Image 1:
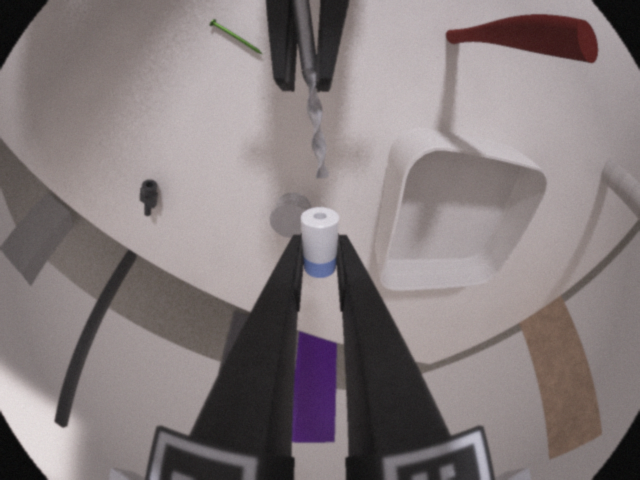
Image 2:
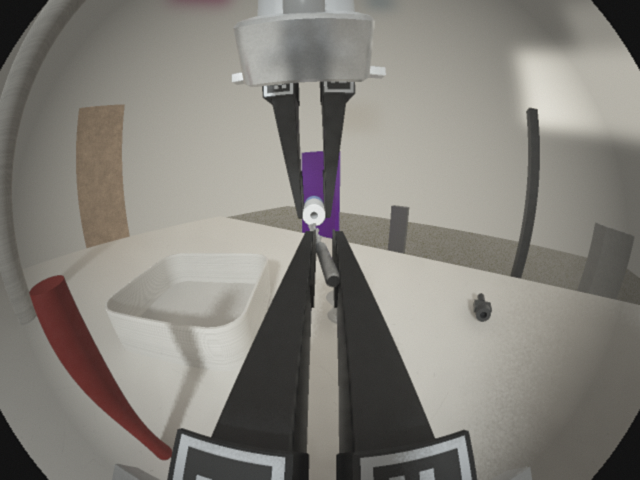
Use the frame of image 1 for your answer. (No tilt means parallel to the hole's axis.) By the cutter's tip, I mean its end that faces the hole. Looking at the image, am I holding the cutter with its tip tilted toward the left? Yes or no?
No
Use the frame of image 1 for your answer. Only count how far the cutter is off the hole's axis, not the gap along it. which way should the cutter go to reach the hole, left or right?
left
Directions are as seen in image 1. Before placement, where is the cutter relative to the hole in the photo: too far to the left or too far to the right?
It's too far to the right.
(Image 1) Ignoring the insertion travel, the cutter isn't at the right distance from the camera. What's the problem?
It's too far from the camera.
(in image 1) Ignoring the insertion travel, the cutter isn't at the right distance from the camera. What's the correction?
Bring it closer to the camera.
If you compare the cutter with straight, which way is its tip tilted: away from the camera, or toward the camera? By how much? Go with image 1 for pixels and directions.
Away from the camera, 4 degrees
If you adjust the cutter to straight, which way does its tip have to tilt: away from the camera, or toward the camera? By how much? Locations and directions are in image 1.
Toward the camera, 4 degrees
